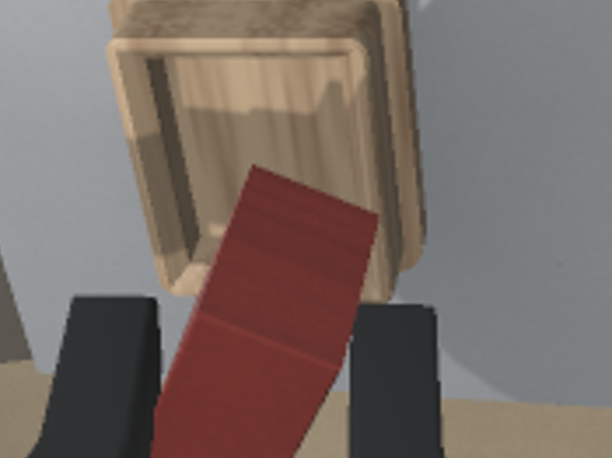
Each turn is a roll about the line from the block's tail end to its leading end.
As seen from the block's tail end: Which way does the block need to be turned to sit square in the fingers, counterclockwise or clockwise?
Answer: counterclockwise
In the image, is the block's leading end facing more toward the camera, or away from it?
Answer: away
